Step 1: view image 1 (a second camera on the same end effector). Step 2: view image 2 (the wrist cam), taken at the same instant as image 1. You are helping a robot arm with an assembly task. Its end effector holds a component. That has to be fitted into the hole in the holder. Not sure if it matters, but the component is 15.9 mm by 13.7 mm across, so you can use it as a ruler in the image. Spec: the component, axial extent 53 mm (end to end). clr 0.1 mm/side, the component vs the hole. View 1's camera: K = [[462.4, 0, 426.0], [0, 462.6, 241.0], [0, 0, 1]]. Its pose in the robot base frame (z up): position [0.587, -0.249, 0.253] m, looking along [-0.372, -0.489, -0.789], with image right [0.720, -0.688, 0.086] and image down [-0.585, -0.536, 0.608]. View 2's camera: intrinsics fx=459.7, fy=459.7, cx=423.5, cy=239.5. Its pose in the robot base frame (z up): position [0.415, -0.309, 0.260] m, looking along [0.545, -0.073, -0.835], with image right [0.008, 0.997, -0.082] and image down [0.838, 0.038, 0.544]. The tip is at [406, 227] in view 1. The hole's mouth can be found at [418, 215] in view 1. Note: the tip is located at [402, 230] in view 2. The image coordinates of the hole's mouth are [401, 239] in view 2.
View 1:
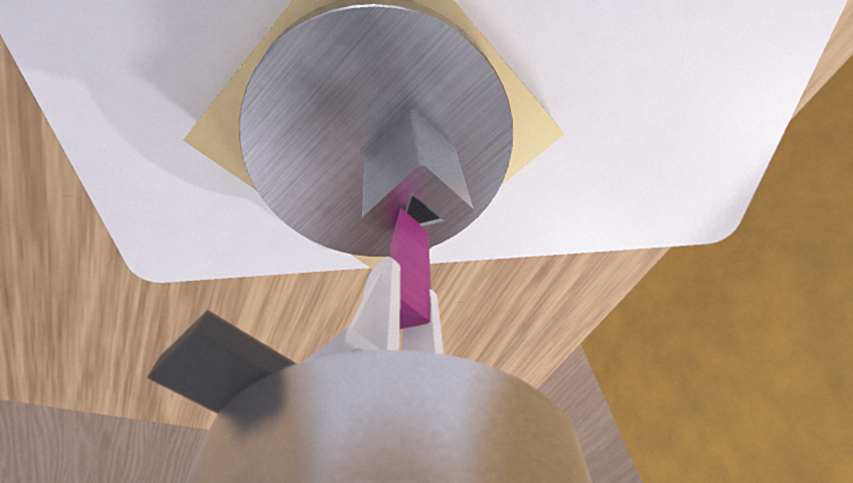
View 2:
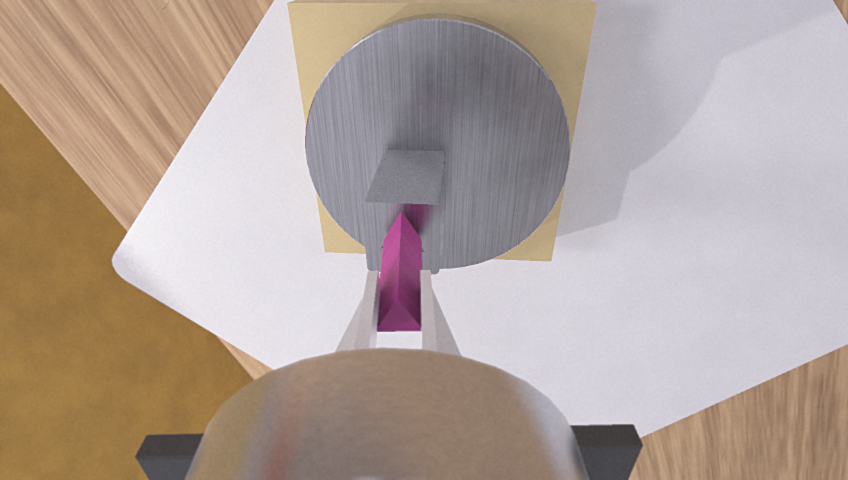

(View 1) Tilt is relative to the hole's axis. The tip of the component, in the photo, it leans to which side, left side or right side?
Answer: right
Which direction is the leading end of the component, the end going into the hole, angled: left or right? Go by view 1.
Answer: right
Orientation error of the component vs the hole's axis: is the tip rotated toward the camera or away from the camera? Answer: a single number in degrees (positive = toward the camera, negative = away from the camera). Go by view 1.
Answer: -5
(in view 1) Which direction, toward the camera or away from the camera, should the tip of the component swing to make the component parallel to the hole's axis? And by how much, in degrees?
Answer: Toward, 5 degrees
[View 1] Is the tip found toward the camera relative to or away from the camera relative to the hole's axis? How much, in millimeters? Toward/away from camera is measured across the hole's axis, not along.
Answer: Away, 3.4 mm
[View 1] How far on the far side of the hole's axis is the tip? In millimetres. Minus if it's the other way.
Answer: 3.4
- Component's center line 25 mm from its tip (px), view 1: [405, 263]
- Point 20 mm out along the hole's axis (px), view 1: [422, 246]
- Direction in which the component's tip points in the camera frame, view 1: [-0.02, -0.55, 0.84]
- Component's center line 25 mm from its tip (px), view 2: [400, 266]
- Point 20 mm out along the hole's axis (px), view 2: [395, 268]
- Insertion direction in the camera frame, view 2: [0.08, -0.54, 0.84]
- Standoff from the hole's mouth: 2.3 mm
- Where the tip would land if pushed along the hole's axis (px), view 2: [402, 227]
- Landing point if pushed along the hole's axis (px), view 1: [406, 223]
